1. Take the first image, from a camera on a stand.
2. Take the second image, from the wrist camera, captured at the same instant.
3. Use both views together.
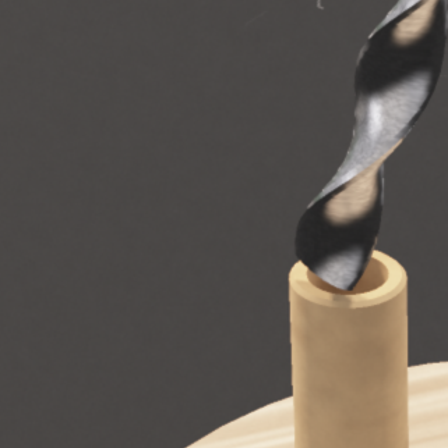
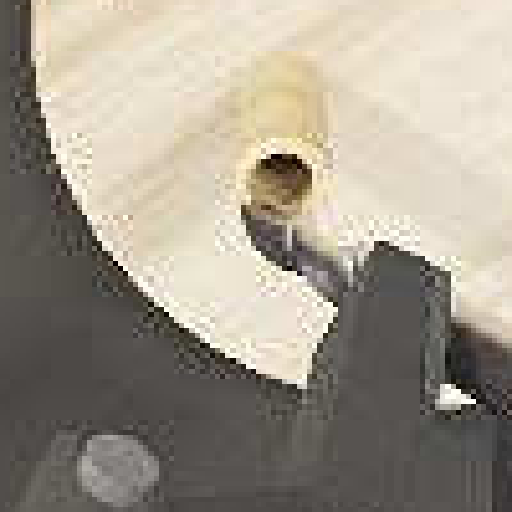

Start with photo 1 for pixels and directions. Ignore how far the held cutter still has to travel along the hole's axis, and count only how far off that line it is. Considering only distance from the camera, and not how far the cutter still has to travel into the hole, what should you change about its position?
Move it farther from the camera
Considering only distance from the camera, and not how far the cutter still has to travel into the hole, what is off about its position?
It is too close to the camera
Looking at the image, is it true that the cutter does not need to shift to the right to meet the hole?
No
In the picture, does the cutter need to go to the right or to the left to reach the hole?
It needs to go to the right.
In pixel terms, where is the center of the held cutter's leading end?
(324, 269)
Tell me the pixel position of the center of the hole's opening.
(347, 273)
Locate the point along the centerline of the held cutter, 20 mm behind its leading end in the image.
(397, 69)
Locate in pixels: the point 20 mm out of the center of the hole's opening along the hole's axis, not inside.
(342, 68)
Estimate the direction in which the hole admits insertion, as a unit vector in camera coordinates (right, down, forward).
[0.11, 0.90, 0.42]
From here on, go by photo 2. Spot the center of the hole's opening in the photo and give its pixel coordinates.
(281, 185)
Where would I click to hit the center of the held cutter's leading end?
(267, 220)
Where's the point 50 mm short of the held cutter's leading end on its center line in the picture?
(452, 336)
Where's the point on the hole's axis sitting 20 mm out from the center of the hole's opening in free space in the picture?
(280, 242)
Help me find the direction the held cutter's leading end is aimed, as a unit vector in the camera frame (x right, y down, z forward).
[-0.46, -0.08, 0.89]
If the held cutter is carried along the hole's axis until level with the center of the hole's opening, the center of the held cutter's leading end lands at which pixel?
(267, 214)
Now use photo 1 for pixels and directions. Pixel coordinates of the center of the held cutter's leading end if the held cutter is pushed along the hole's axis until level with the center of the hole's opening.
(324, 290)
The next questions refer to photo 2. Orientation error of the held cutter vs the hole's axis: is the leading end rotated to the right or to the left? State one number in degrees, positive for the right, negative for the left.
-18
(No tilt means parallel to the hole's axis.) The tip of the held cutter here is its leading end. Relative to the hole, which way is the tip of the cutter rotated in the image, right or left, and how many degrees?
Left, 18 degrees
